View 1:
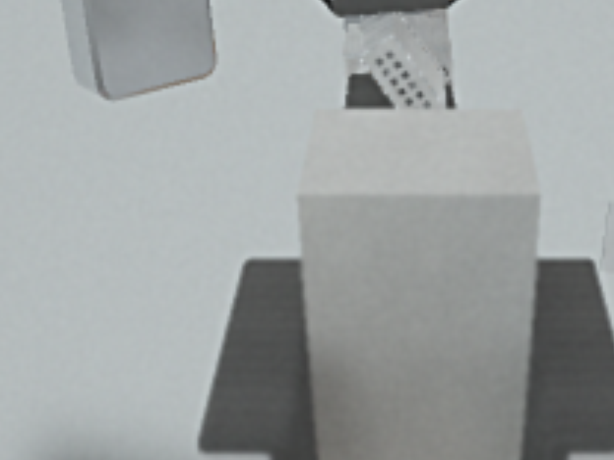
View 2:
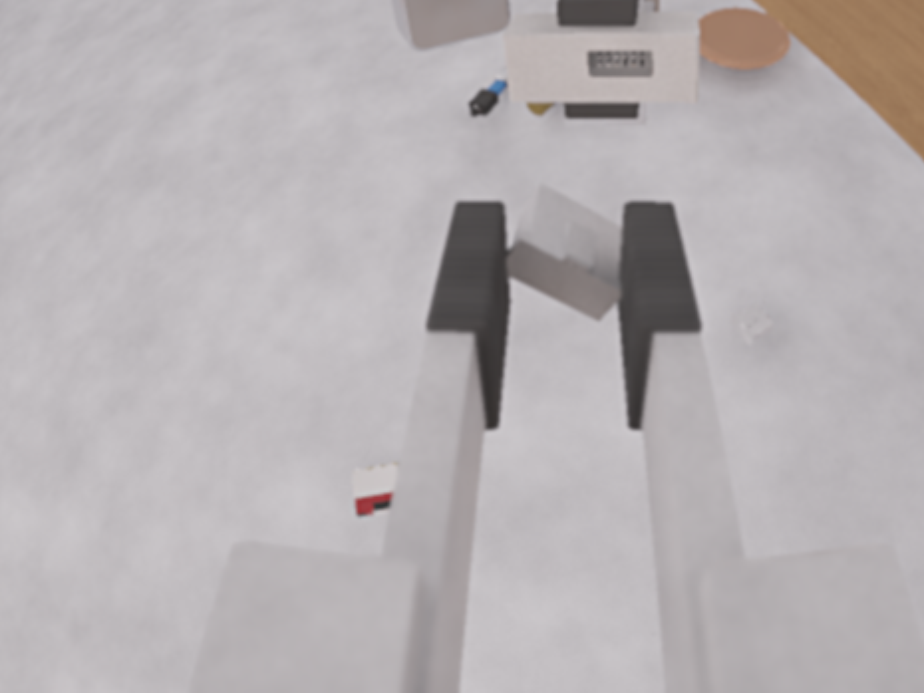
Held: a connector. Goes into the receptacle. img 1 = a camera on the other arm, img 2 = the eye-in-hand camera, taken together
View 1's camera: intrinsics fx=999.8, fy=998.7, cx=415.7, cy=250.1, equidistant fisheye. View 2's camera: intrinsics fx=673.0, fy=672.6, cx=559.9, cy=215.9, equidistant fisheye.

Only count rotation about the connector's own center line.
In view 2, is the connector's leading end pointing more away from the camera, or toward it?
Away
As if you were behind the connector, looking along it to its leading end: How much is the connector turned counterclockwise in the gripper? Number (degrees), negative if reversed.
-29.8
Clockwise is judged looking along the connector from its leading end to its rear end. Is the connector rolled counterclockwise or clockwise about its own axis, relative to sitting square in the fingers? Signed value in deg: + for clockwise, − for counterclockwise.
-29.8
